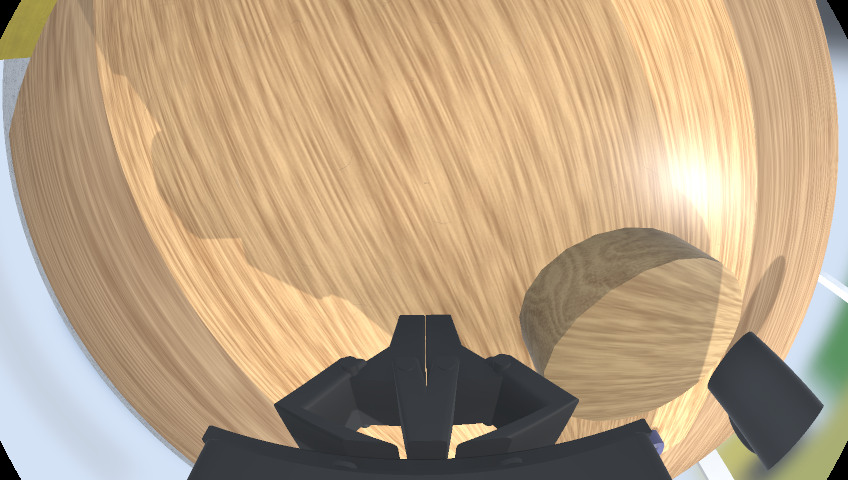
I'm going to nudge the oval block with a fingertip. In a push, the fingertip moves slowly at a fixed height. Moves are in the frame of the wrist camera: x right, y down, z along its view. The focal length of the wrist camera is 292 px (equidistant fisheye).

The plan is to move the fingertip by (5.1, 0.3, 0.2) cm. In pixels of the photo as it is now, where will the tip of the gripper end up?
(556, 339)

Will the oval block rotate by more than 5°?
No.
